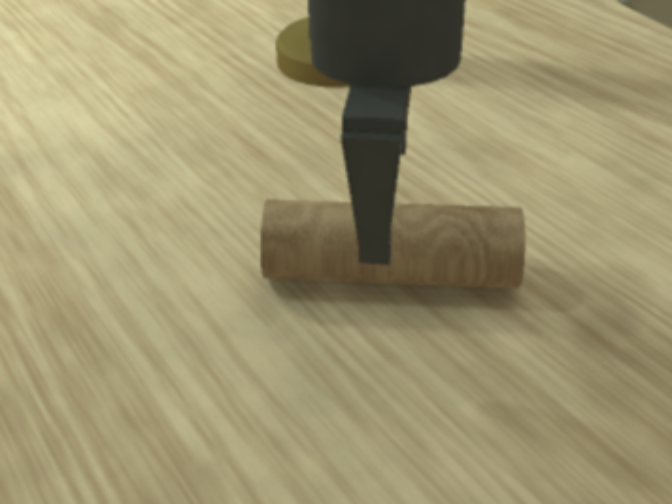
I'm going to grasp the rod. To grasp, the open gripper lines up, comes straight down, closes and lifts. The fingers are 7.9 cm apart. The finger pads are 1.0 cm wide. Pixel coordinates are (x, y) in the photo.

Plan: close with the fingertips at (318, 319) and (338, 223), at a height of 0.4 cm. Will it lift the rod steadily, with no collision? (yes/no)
yes
